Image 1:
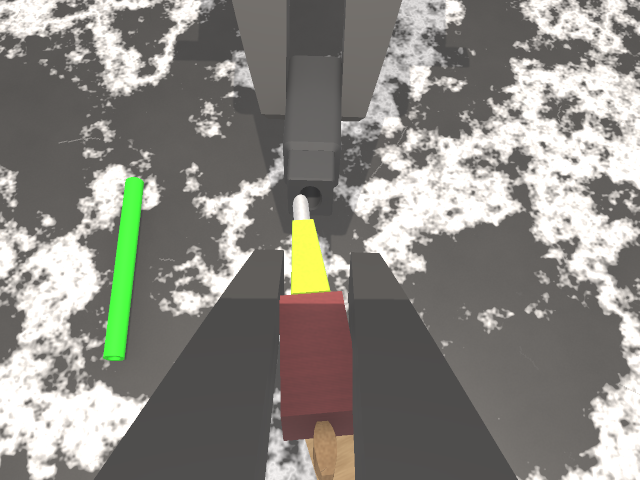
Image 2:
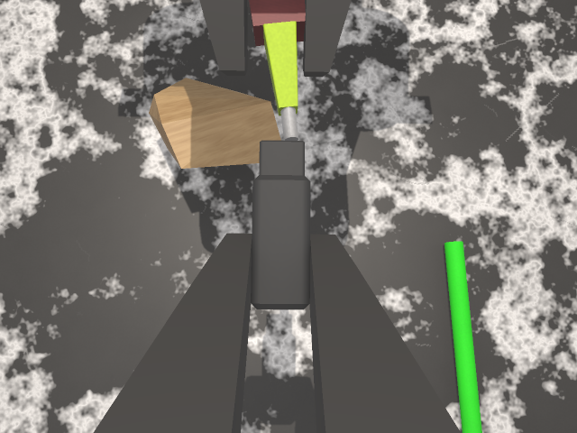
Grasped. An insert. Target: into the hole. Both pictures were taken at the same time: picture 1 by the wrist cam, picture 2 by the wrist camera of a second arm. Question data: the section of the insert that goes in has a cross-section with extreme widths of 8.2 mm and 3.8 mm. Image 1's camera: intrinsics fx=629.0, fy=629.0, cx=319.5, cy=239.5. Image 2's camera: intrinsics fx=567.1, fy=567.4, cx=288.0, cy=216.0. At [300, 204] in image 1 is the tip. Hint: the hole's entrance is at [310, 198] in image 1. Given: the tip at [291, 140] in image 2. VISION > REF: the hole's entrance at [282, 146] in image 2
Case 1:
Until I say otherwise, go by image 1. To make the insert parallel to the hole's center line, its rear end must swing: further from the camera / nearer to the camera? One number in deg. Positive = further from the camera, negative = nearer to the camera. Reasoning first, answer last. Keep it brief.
If it were straight, the insert would be seen about 55° from end-on
It's seen about 54° from end-on
Its rear end leans 55 - 54 = 1° nearer to the camera, so its tip points further from the camera
=> +1

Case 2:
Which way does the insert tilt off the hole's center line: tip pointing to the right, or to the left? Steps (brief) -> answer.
Tip at [300, 204]
50 mm back along its center line: [320, 406]
If it were straight, that would be at [290, 409]
The difference has a component of 29.7 px to the right
At about 5.0 px/mm, that's 29.7 / 5.0 = 5.9 mm
Its rear end leans asin(5.9 / 50) = 7° that way, so its tip points to the left
=> Left
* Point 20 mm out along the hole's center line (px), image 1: [307, 270]
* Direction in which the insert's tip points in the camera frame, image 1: [-0.10, -0.84, 0.54]
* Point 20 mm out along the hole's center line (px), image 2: [283, 71]
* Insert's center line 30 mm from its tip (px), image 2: [278, 26]
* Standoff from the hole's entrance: 1.8 mm
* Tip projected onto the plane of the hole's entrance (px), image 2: [291, 147]
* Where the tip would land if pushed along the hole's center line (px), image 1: [300, 198]

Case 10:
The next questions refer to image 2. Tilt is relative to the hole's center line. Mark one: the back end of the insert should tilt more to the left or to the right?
right
